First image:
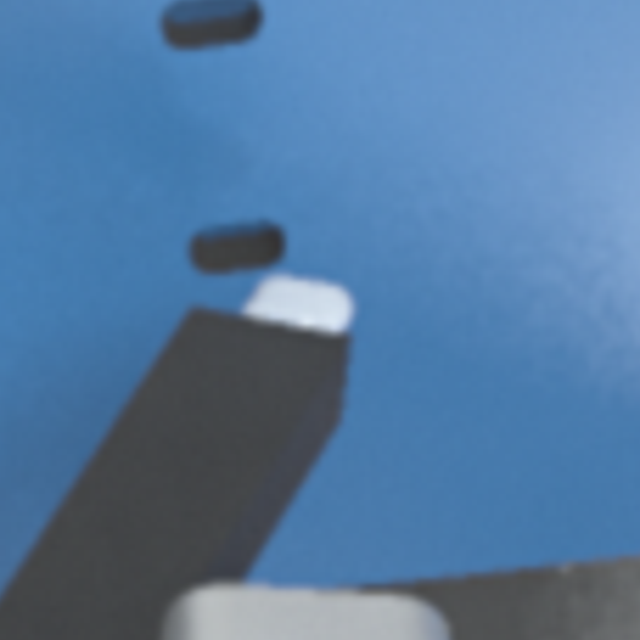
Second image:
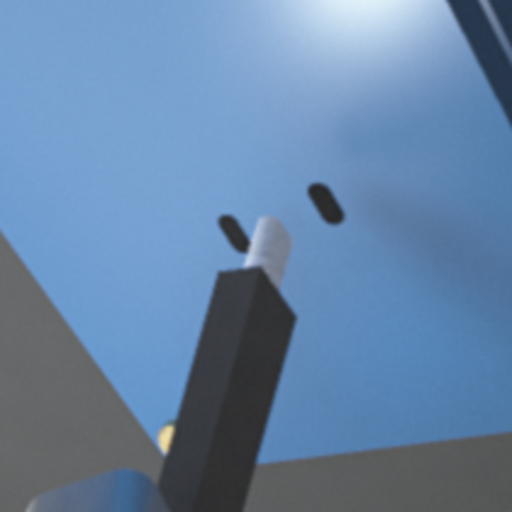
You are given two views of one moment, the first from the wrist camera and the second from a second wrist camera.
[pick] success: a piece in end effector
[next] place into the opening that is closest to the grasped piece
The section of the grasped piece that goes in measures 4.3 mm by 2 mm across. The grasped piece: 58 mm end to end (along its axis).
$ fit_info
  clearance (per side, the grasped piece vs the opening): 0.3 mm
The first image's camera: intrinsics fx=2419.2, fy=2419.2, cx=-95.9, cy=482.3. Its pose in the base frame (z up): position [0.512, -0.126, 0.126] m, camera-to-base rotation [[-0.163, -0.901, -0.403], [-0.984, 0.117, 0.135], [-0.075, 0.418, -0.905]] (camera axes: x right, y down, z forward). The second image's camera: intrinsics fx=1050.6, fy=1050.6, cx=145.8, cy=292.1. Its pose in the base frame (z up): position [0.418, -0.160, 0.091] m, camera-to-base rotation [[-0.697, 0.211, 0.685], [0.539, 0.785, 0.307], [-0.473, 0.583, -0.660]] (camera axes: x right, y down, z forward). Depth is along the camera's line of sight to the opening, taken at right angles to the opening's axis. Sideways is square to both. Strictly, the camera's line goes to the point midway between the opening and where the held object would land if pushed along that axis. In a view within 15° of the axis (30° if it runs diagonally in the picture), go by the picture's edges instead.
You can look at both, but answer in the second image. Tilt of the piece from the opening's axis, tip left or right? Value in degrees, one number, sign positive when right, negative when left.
-16
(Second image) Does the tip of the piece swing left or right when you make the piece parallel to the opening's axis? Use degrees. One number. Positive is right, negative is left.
16
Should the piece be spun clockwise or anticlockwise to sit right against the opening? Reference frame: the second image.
anticlockwise
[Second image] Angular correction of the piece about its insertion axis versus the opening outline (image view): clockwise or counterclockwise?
counterclockwise
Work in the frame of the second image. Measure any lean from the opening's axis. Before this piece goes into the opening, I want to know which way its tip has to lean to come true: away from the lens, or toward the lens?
Away from the lens
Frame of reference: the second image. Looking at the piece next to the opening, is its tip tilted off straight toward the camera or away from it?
Its tip is tilted off toward the camera.
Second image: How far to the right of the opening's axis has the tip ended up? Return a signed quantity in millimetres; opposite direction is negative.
-2.3
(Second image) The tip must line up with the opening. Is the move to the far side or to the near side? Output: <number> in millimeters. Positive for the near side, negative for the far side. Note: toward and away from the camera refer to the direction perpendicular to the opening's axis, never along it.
-1.3
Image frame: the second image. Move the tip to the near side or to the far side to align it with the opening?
far side
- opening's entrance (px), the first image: (237, 248)
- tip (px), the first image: (305, 301)
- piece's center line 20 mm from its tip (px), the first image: (182, 495)
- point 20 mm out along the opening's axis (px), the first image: (261, 407)
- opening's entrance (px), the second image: (326, 204)
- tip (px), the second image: (276, 230)
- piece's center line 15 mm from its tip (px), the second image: (235, 373)
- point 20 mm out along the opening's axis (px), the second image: (237, 333)
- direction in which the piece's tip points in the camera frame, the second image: [0.28, -0.80, 0.54]
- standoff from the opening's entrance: 8.5 mm
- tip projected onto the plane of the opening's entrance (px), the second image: (311, 181)
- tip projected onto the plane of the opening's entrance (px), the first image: (291, 239)
